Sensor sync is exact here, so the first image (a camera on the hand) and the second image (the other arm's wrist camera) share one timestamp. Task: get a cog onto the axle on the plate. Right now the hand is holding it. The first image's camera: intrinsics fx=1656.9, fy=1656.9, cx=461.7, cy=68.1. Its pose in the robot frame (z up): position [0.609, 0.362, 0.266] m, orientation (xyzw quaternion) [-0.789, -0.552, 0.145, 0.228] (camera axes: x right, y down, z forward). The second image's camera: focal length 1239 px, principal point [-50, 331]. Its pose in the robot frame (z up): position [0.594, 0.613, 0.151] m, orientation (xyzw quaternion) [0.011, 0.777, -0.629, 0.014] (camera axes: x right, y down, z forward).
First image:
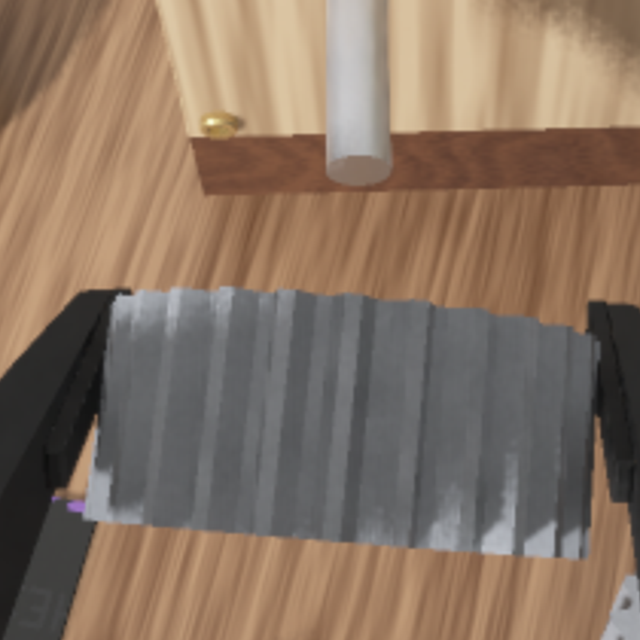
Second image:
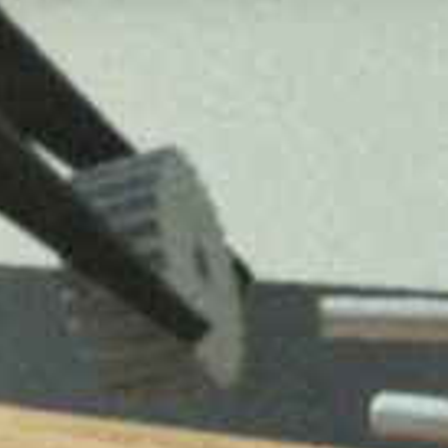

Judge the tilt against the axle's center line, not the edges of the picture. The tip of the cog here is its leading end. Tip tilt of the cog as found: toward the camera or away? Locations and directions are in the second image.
As found, the tip is tilted 9° toward the camera.

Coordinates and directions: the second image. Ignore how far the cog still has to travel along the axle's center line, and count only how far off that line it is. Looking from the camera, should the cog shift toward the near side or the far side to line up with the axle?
Far side

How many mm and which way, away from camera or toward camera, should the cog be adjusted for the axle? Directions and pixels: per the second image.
2 mm away from the camera.

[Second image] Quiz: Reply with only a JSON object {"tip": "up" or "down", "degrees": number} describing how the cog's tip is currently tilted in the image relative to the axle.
{"tip": "up", "degrees": 14}

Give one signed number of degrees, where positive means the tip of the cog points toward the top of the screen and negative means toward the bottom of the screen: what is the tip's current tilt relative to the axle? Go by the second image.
14

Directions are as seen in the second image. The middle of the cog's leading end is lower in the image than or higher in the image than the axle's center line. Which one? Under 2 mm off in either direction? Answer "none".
Higher

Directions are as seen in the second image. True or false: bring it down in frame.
True
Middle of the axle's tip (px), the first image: [358, 170]
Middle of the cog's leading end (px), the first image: [357, 325]
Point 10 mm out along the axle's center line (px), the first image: [359, 252]
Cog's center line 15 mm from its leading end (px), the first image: [343, 481]
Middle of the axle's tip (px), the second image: [322, 317]
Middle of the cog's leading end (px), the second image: [202, 265]
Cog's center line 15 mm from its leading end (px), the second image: [129, 283]
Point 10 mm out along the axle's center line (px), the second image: [267, 315]
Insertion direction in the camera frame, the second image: [0.95, 0.03, -0.31]
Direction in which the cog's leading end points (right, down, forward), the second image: [0.86, -0.21, -0.46]
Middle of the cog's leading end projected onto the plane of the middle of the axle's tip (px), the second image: [323, 267]
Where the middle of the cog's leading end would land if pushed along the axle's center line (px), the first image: [356, 129]
